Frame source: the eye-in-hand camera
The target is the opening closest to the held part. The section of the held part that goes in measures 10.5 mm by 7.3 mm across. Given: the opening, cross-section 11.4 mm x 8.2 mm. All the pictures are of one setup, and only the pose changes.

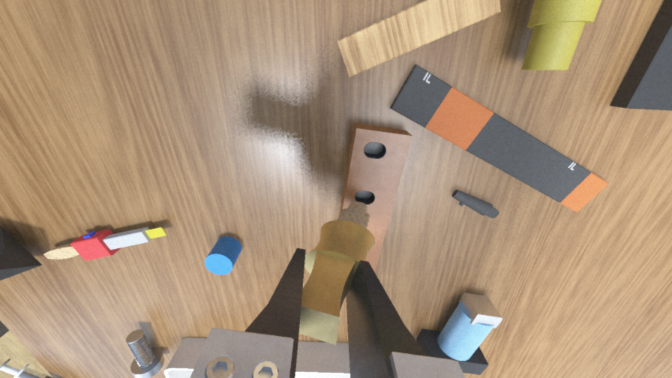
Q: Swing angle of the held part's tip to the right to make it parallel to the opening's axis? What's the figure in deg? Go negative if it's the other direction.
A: -14.7
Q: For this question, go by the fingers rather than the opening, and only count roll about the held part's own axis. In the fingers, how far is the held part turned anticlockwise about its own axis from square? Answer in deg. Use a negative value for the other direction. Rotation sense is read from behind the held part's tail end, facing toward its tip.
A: 11.7
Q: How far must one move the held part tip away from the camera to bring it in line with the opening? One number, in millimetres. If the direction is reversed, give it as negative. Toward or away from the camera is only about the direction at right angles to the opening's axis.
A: -1.0
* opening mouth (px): (364, 197)
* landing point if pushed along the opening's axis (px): (357, 200)
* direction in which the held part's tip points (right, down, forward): [0.26, -0.42, 0.87]

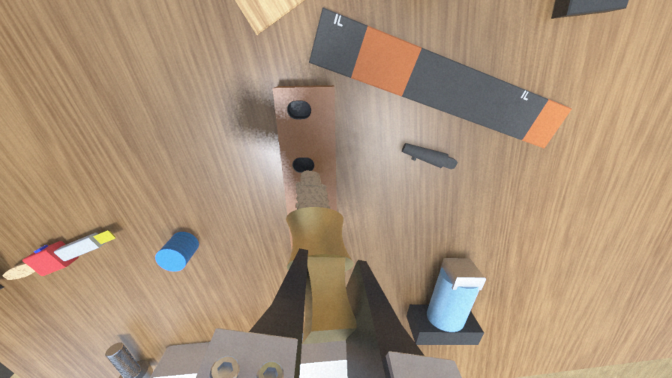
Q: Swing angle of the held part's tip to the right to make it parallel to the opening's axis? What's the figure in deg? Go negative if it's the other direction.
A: 11.0
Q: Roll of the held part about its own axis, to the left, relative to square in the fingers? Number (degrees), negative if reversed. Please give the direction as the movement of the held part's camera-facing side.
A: -1.8
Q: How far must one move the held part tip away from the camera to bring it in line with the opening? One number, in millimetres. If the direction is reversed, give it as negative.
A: -1.9
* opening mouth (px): (303, 165)
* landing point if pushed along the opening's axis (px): (310, 170)
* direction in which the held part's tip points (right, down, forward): [-0.15, -0.71, 0.68]

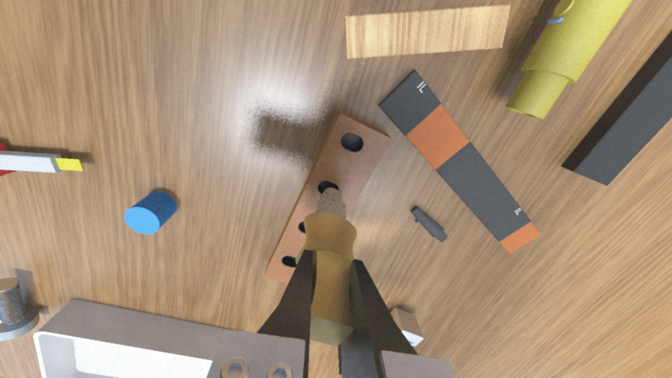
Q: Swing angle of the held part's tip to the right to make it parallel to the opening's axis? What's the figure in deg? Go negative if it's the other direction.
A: -4.0
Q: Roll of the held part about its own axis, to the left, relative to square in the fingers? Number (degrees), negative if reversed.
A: -11.0
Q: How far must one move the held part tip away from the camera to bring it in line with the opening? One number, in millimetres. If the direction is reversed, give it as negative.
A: -2.4
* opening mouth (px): (328, 189)
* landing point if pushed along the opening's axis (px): (333, 192)
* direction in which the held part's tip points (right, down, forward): [0.03, -0.55, 0.84]

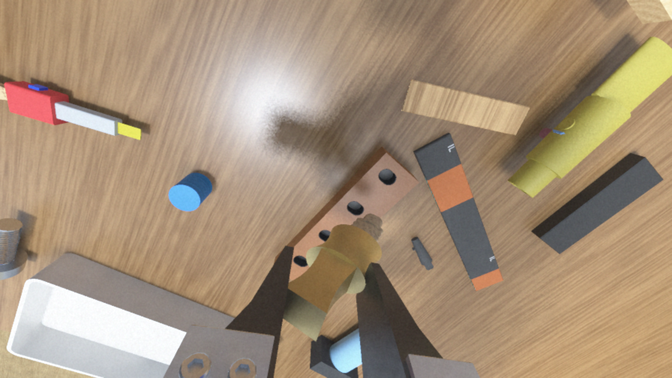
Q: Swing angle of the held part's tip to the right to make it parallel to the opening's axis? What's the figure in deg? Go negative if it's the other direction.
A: -23.9
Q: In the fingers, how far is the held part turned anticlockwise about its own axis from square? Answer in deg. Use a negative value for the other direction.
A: -0.3
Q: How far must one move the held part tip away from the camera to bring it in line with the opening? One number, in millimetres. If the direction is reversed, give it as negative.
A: 3.2
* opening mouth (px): (355, 208)
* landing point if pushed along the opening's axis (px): (367, 201)
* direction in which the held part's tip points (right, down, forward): [0.43, -0.28, 0.86]

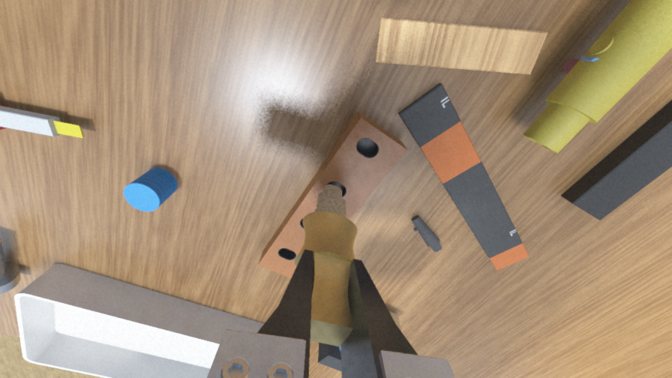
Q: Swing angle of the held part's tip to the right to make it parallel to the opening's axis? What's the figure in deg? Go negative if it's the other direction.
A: -2.1
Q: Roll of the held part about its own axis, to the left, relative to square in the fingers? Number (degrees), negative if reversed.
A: -5.2
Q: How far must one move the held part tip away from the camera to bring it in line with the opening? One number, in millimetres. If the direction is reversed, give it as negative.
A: 0.2
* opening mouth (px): (336, 189)
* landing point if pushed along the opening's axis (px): (332, 189)
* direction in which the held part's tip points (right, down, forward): [0.03, -0.58, 0.81]
